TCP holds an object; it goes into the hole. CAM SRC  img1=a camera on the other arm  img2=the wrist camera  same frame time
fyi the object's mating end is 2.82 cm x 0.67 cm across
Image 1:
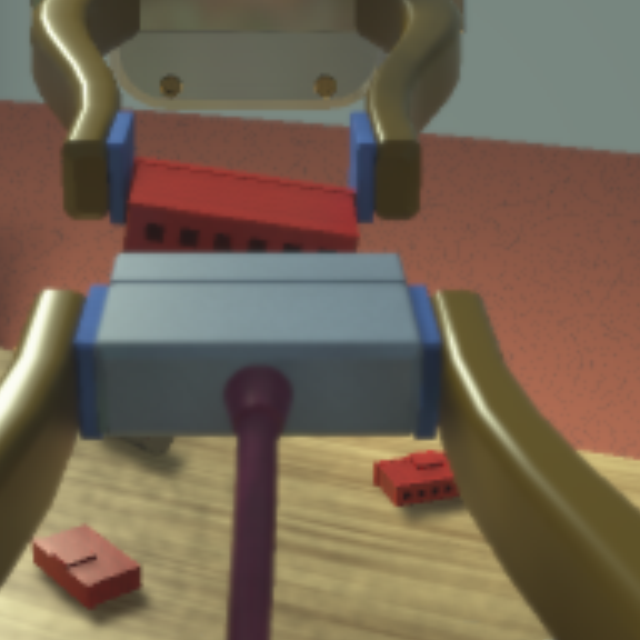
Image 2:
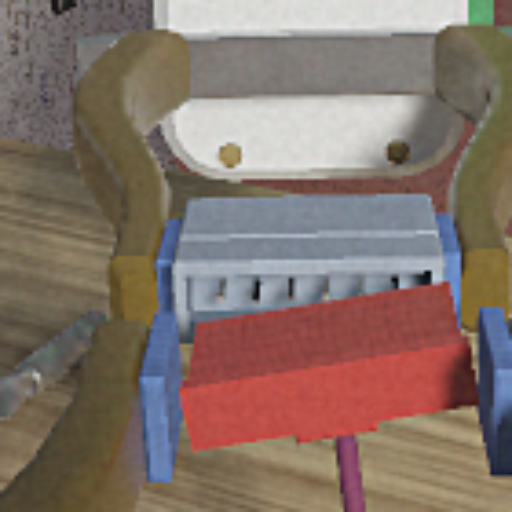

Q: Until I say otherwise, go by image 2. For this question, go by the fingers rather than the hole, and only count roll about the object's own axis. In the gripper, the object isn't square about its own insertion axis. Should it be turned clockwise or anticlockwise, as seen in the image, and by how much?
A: clockwise, 9°
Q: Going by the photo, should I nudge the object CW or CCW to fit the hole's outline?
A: Nudge it 9° CW.
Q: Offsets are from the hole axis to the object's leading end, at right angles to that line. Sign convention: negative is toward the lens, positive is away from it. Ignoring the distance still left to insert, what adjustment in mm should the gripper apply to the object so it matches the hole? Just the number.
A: 2
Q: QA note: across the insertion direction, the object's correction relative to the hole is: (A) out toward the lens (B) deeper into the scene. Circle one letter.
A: B
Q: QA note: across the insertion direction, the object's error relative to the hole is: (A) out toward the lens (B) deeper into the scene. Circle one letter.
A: A
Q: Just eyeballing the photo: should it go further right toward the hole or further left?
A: It should go further left.
